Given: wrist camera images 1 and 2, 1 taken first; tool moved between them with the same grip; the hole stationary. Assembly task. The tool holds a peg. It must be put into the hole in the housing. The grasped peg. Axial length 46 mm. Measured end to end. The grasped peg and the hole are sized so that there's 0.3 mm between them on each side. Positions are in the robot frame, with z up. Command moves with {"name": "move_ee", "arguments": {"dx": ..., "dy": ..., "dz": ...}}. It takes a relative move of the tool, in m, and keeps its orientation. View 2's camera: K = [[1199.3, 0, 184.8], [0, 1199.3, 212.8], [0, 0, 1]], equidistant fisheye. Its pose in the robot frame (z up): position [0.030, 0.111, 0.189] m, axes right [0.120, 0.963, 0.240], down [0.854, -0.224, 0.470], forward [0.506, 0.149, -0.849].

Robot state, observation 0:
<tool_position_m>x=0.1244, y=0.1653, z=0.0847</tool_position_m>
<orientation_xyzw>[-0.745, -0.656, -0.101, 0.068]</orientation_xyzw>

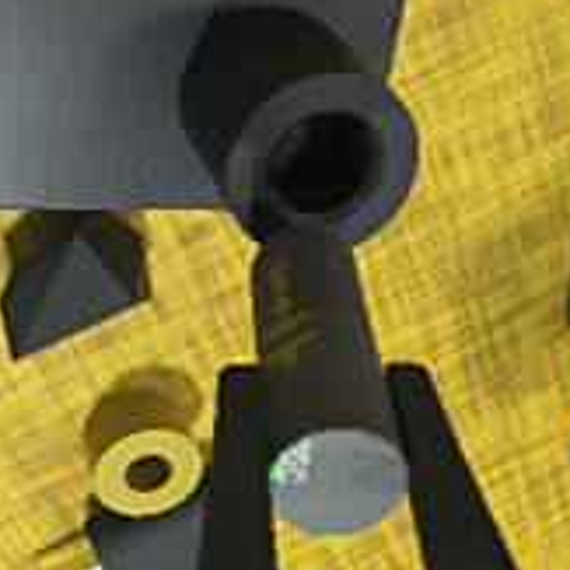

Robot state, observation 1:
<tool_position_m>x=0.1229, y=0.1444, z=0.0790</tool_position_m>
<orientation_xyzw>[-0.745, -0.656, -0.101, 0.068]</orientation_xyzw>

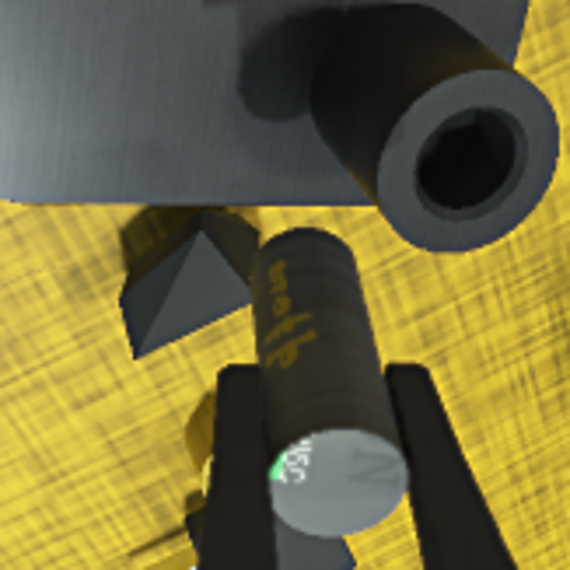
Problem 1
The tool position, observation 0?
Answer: x=0.1244, y=0.1653, z=0.0847
